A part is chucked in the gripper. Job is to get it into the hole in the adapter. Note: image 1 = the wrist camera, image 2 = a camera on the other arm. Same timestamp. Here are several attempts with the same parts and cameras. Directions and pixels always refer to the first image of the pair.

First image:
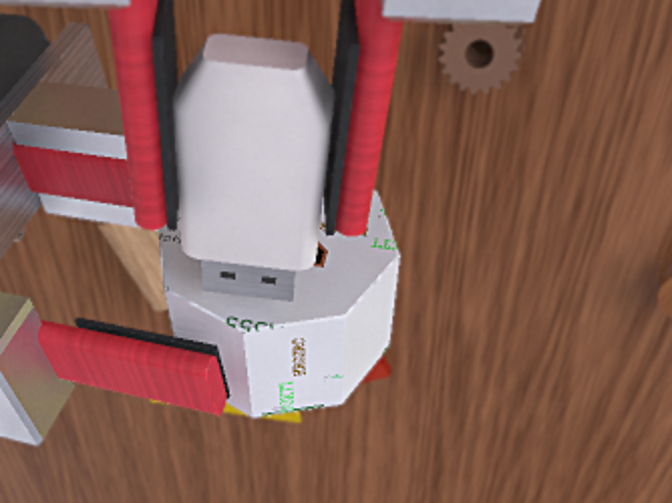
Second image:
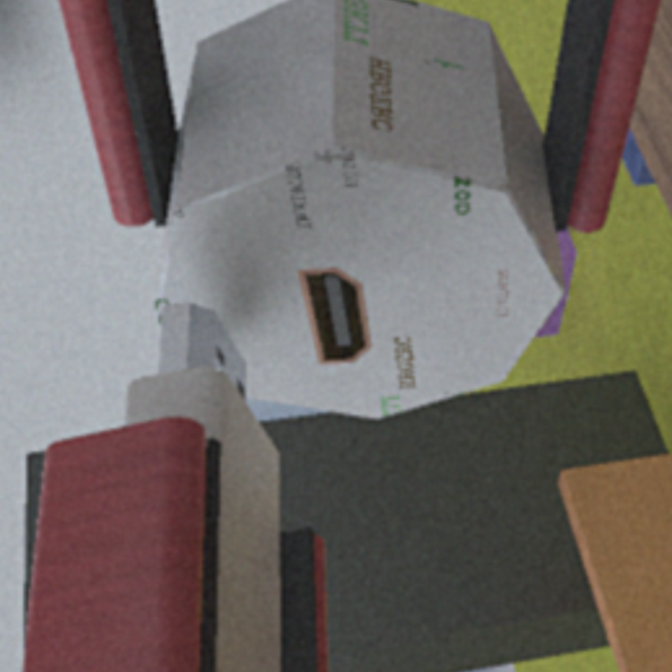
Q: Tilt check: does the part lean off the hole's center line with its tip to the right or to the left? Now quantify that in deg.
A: 5° left

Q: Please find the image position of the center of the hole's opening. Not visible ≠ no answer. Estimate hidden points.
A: (281, 247)

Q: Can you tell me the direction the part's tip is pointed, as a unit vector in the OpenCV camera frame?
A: [-0.04, 0.58, 0.81]

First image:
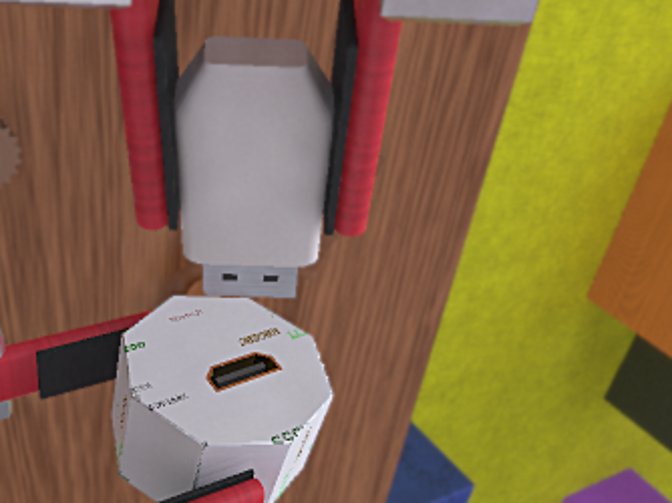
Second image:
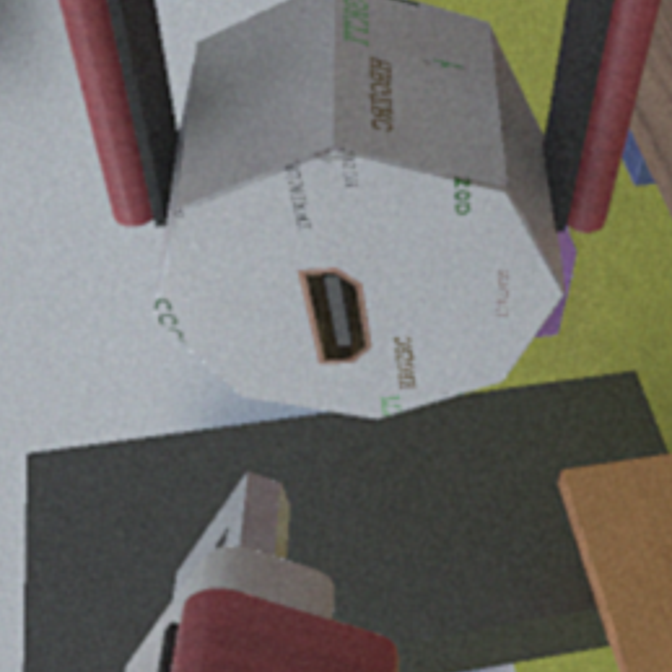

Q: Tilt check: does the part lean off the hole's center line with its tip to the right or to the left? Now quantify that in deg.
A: 9° right

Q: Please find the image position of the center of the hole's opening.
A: (241, 369)

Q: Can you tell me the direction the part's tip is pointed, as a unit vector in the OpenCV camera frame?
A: [-0.04, 0.58, 0.81]

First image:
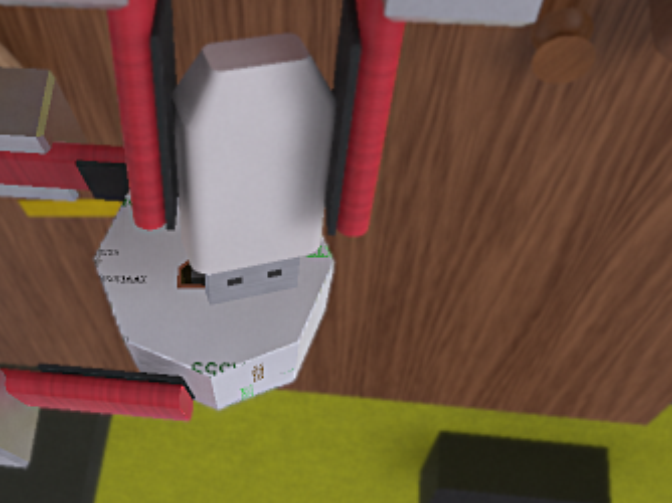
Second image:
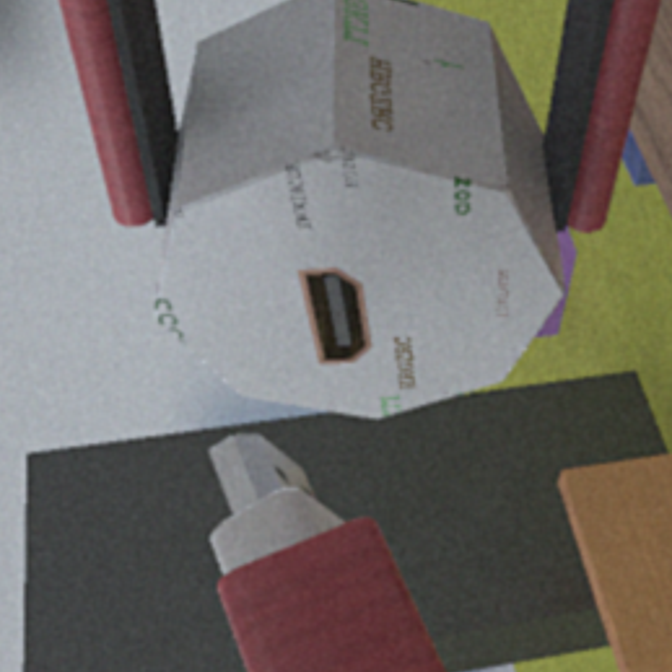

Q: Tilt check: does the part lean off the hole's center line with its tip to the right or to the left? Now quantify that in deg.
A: 4° left

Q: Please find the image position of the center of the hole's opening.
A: (222, 272)

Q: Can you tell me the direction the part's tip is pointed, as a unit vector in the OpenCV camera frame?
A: [-0.04, 0.58, 0.81]

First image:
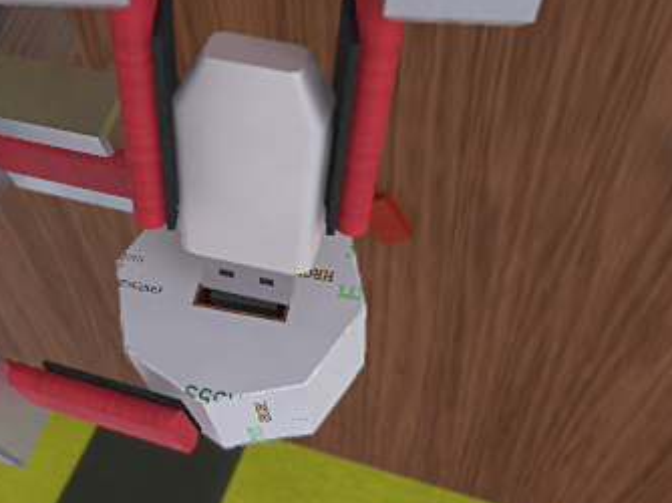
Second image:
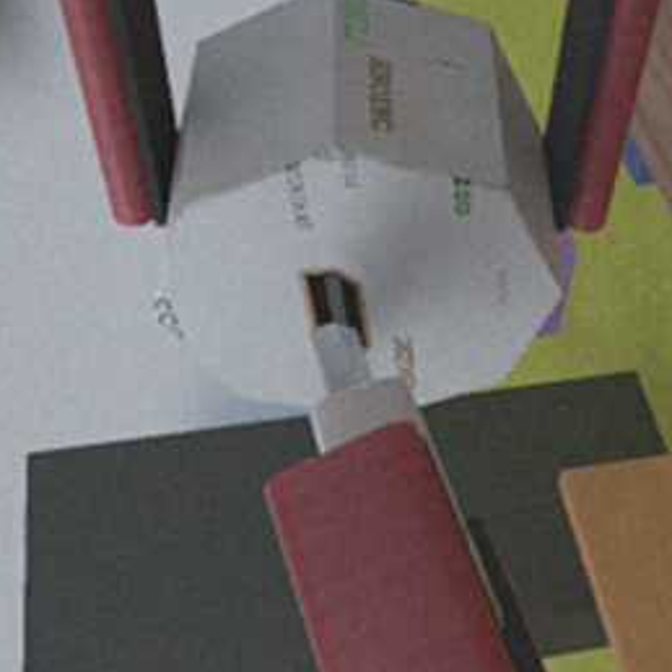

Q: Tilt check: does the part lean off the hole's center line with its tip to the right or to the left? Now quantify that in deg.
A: 11° left

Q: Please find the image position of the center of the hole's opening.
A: (243, 297)

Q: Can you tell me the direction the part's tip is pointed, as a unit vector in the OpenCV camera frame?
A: [-0.04, 0.58, 0.81]

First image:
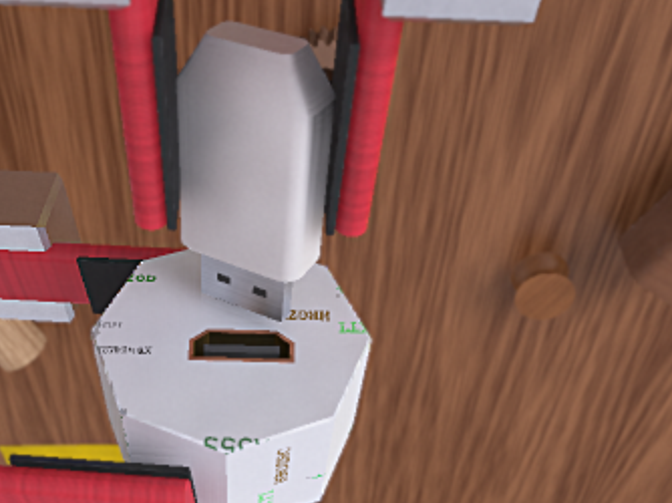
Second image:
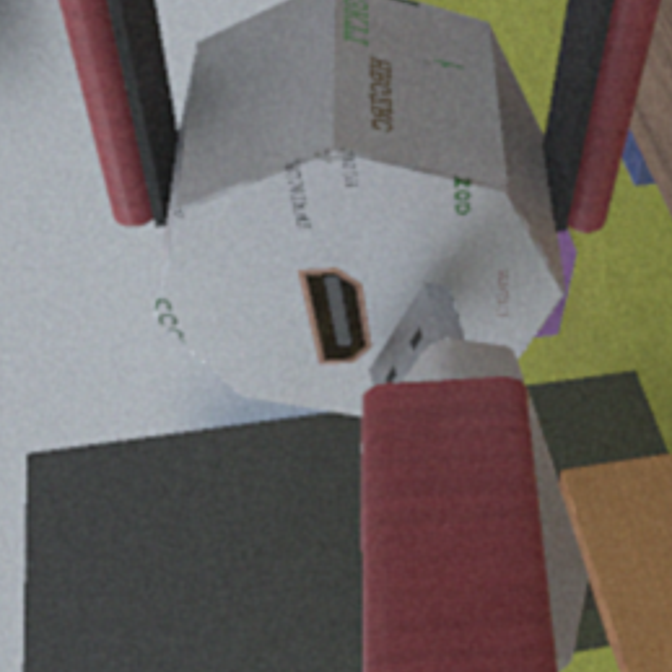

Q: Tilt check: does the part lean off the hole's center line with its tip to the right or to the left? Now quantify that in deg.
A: 1° left

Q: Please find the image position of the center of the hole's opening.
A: (241, 345)

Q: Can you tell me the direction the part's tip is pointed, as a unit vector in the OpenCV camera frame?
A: [-0.05, 0.71, 0.70]
